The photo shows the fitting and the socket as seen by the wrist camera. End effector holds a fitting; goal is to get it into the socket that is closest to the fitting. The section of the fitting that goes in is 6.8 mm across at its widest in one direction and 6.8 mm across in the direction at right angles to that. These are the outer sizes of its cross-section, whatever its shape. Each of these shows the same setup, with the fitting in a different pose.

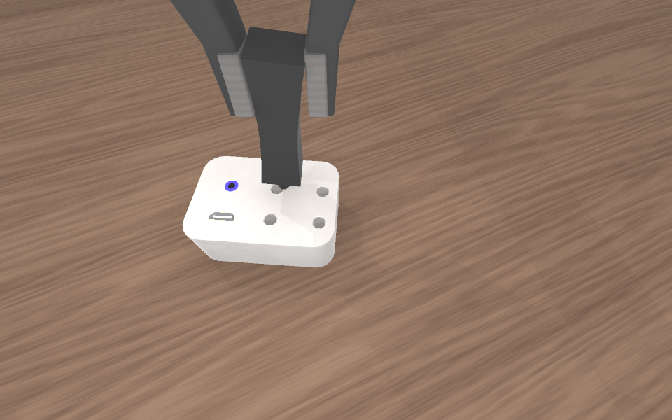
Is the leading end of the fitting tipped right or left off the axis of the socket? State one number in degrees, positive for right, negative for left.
-7

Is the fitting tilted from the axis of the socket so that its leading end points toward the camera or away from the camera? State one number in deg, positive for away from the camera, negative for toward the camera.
3

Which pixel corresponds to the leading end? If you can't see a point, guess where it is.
(283, 185)

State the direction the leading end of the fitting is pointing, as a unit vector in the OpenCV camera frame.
[-0.13, 0.50, 0.86]

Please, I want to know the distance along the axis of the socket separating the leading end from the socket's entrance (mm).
0.8 mm

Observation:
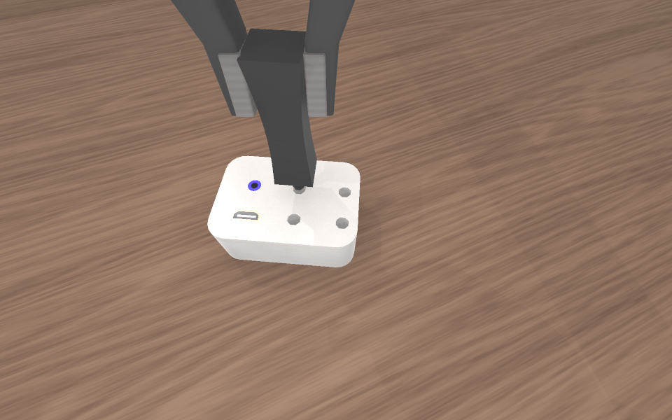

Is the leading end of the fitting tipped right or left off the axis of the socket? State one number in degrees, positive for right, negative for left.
0

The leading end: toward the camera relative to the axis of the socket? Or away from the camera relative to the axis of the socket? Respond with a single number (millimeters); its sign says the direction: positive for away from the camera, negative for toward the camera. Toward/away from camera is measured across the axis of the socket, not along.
0.1

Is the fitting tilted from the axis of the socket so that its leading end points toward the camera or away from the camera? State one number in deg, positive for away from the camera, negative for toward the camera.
0

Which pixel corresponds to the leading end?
(299, 186)

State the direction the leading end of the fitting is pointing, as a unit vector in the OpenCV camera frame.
[-0.01, 0.51, 0.86]

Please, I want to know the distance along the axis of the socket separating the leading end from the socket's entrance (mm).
1.8 mm
